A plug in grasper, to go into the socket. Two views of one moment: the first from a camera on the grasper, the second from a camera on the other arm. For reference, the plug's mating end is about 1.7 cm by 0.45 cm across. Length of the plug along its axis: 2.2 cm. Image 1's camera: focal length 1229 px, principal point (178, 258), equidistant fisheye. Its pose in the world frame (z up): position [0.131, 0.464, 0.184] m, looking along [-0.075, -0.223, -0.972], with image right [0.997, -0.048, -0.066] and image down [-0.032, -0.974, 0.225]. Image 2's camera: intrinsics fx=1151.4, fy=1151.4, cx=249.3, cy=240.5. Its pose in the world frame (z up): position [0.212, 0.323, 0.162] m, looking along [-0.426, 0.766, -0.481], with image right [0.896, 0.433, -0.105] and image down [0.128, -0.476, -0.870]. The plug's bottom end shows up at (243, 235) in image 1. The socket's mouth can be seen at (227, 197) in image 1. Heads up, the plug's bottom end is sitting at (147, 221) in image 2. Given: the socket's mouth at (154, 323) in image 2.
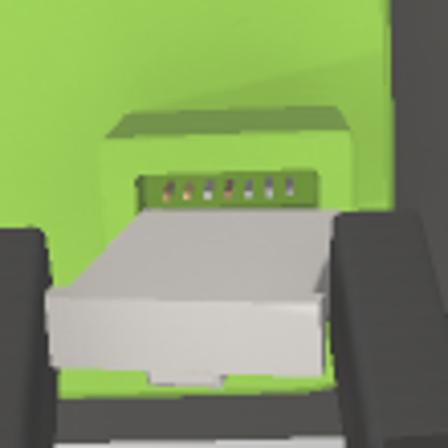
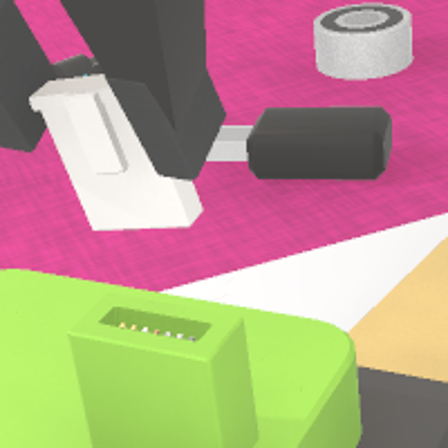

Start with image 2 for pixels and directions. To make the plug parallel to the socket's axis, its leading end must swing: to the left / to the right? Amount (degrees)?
left, 11°
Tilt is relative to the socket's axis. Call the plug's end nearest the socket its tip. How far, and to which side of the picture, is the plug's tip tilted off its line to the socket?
11° to the right
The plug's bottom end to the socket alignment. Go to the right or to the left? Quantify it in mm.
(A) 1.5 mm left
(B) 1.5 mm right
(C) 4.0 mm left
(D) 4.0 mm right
A
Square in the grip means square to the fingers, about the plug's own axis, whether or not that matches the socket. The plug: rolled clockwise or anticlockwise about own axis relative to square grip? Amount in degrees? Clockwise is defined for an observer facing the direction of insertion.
anticlockwise, 1°
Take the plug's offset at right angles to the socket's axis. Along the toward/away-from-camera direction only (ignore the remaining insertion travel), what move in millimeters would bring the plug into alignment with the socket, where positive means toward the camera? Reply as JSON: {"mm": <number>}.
{"mm": -1.0}
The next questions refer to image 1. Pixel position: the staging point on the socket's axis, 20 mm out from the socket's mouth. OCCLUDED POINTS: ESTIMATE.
(220, 242)
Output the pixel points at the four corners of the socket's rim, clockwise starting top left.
(134, 175), (318, 168), (319, 220), (137, 226)
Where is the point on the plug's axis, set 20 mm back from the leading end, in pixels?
(185, 325)
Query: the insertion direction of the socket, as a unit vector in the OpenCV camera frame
[0.07, -0.23, 0.97]
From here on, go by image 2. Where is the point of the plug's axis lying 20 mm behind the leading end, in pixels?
(96, 96)
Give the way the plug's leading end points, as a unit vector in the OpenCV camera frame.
[0.30, 0.83, 0.46]
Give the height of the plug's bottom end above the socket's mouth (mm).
17.7 mm
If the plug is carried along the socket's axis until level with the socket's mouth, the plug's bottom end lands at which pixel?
(165, 325)
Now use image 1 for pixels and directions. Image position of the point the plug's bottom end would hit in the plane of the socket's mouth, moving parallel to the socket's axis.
(246, 197)
